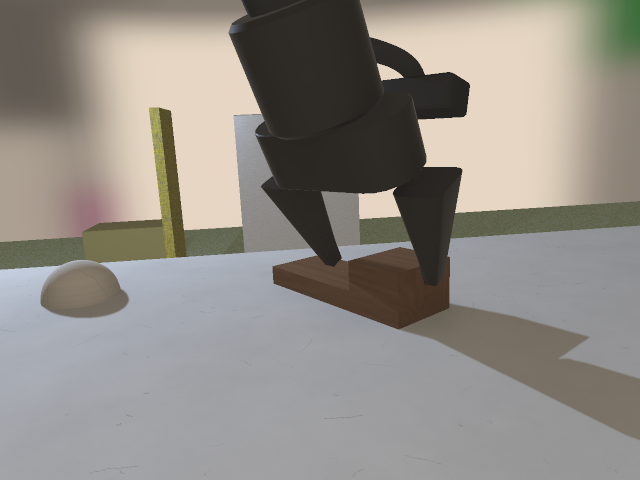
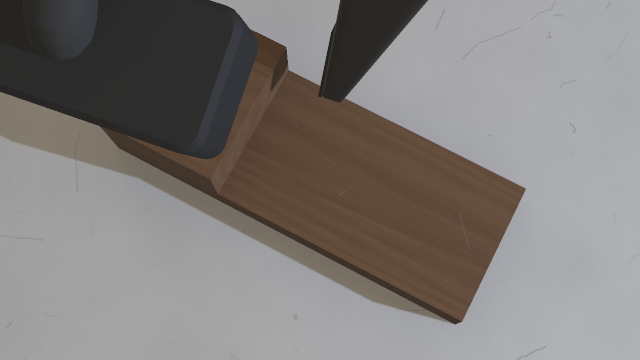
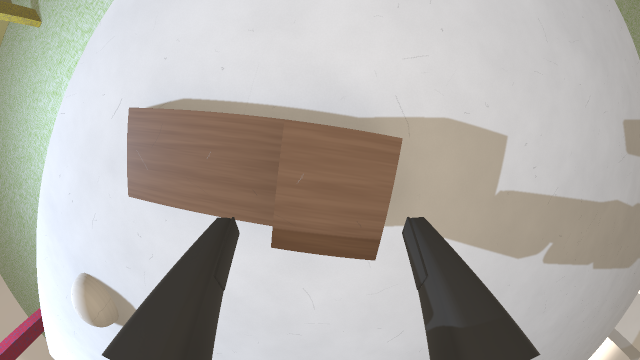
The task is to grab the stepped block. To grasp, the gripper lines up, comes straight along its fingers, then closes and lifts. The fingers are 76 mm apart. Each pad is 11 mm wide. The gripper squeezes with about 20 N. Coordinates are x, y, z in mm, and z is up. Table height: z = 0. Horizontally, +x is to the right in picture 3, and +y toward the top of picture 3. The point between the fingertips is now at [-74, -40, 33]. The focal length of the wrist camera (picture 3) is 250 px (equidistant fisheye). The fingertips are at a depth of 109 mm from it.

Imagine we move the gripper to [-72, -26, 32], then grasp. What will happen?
It's held firmly, and lifts cleanly.
